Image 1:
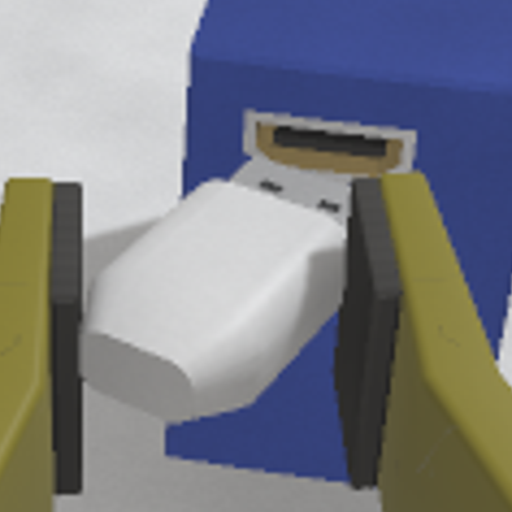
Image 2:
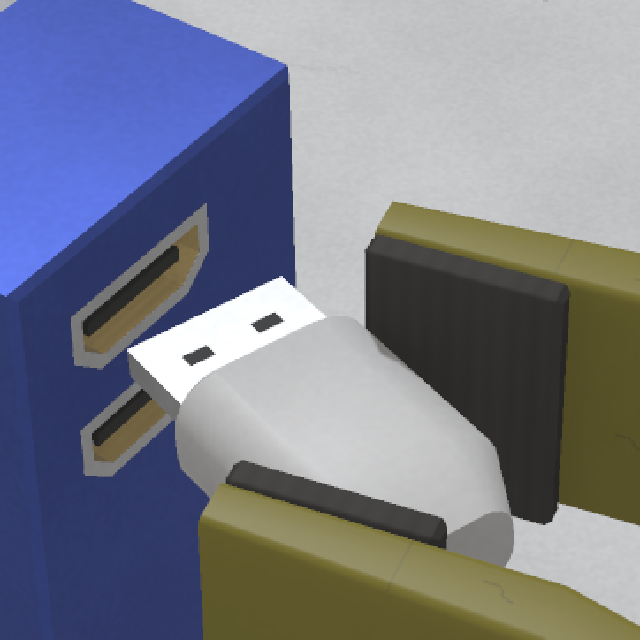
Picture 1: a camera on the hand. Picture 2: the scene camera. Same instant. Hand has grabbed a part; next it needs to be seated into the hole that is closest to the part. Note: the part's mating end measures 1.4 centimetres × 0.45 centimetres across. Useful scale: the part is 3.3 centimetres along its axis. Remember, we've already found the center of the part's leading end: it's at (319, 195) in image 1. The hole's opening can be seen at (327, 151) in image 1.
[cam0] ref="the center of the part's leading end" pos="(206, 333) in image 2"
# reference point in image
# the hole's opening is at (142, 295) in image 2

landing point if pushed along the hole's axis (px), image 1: (326, 158)
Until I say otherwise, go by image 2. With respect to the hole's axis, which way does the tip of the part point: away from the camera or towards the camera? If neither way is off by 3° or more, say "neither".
away
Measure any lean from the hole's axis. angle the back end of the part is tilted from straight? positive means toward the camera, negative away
+16°
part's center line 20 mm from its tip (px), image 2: (350, 472)
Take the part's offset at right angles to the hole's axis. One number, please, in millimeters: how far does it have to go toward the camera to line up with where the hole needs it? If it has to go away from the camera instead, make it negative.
+1 mm
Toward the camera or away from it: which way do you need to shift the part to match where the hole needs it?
Toward
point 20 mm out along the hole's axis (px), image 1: (301, 276)
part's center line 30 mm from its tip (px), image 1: (150, 360)
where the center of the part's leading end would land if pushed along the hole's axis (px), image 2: (142, 303)
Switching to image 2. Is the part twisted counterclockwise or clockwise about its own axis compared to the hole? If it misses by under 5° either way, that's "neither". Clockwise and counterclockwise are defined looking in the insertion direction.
neither
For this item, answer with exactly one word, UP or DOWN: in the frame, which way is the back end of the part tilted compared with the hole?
DOWN
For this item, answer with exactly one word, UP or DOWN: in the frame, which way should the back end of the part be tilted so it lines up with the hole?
UP
